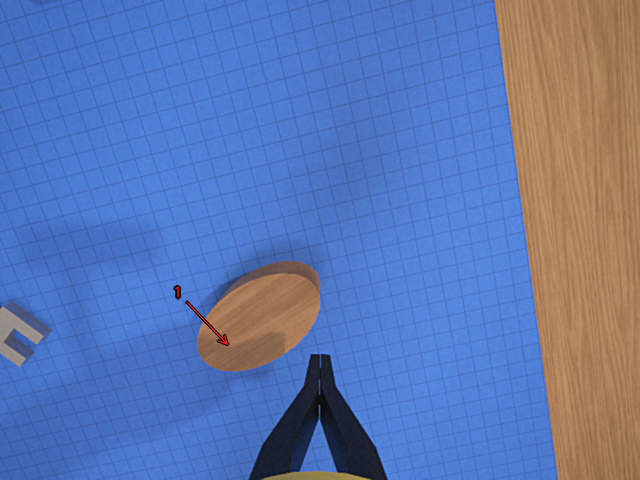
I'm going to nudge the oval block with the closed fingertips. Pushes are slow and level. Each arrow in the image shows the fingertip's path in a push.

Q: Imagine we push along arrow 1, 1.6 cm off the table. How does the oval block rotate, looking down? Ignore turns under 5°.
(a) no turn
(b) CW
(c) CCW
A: c
